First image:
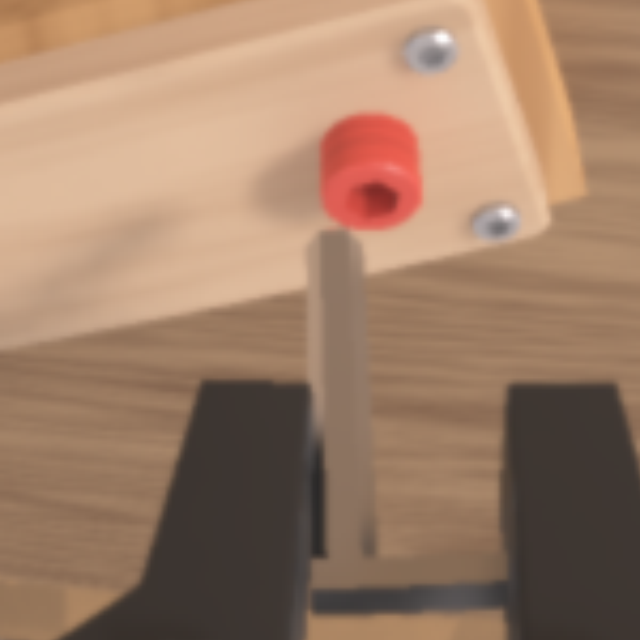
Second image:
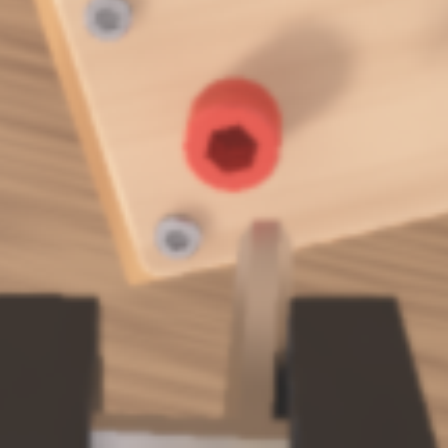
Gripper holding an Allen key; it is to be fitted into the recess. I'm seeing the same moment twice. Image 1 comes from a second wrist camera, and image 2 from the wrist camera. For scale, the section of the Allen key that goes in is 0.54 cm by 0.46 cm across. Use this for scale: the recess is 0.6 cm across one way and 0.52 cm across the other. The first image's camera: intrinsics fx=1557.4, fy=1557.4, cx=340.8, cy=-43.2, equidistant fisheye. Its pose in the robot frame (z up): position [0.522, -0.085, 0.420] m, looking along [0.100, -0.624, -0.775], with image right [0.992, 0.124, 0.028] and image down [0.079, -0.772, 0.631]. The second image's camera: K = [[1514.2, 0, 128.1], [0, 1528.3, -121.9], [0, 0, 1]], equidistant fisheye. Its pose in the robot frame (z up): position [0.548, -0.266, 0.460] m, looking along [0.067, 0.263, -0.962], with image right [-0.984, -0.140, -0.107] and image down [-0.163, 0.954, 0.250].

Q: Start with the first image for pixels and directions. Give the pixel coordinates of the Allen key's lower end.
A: (334, 242)
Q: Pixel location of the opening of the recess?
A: (372, 200)
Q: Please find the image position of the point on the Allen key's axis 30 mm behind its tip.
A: (343, 520)
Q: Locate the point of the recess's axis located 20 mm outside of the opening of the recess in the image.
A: (381, 361)
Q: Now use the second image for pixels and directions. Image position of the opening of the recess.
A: (231, 149)
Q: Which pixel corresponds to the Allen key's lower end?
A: (265, 239)
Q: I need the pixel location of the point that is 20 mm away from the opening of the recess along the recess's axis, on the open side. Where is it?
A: (222, 239)
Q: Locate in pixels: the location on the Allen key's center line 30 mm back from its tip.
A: (255, 409)
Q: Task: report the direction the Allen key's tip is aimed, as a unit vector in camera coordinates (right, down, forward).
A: [0.11, -0.25, 0.96]
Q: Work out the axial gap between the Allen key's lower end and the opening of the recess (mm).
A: 9.8 mm
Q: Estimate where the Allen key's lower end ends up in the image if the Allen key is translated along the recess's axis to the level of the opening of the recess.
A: (267, 195)
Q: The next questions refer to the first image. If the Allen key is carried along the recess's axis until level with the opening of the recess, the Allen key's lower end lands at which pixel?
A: (331, 166)
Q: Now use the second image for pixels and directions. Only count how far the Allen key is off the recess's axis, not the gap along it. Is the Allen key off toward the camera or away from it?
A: away
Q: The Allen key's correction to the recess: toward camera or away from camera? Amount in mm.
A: Toward camera, 5.0 mm.
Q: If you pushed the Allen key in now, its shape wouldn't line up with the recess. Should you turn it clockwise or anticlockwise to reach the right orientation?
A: Turn it anticlockwise.
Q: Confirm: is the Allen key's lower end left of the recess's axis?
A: no
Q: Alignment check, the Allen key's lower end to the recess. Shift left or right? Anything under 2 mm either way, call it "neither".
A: left
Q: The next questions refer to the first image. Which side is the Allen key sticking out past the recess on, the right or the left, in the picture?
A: left
